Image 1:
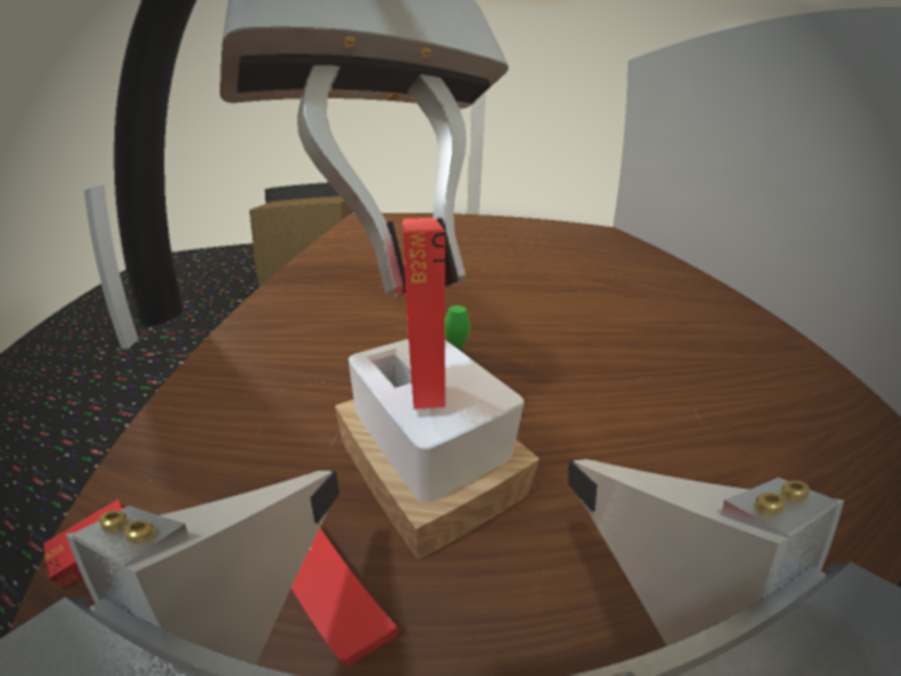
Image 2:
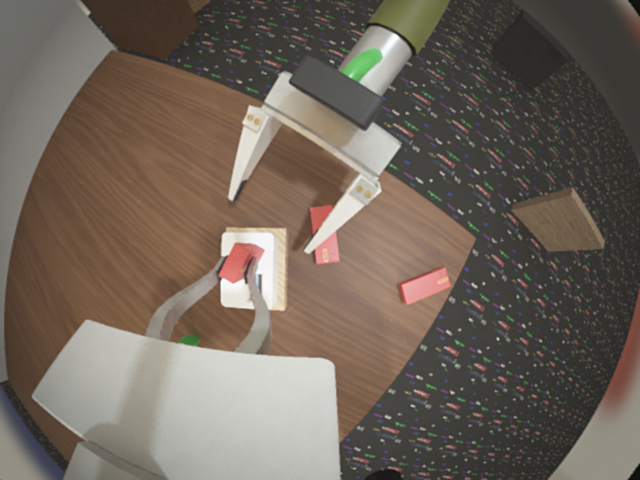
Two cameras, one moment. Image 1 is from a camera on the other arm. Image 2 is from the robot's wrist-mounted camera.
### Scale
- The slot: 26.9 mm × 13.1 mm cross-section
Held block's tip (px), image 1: (426,389)
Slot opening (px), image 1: (395,366)
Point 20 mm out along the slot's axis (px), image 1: (393,329)
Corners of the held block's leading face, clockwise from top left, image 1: (412,374), (436,372), (443,407), (415,409)
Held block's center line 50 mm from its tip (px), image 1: (422,271)
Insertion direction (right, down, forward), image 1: [-0.04, 0.88, 0.48]
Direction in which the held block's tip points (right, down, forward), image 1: [0.00, 0.89, 0.46]
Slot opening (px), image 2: (255,287)
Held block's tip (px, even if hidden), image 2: (253,258)
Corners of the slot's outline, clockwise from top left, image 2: (248,273), (261,273), (261,301), (248,300)
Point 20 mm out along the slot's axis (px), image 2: (250,290)
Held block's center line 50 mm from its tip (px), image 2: (240,262)
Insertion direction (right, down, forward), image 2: [-0.01, 0.06, 1.00]
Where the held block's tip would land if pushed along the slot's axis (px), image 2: (254,258)
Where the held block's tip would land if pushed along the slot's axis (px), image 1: (426,397)
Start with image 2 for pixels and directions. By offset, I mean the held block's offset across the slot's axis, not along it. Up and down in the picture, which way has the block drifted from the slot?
Up
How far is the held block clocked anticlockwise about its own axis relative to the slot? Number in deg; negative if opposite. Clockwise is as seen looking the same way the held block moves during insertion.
-27
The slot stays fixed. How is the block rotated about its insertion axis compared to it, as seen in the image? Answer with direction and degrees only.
clockwise 27 degrees
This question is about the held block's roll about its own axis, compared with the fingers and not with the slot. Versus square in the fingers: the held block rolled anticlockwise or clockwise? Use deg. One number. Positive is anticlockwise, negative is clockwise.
-27
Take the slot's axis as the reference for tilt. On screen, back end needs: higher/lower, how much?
Higher, 2°
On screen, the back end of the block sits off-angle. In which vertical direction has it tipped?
Down
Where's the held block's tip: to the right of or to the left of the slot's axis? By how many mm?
Left, 0.1 mm
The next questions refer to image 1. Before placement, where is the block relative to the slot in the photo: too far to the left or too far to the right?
It's too far to the right.
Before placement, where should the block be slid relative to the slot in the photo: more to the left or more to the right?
It should be slid more to the left.
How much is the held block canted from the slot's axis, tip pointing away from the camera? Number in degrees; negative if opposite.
-1
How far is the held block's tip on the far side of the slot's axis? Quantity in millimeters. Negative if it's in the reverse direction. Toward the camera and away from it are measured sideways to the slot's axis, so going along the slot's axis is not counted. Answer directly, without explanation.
-24.1
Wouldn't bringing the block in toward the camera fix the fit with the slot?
No
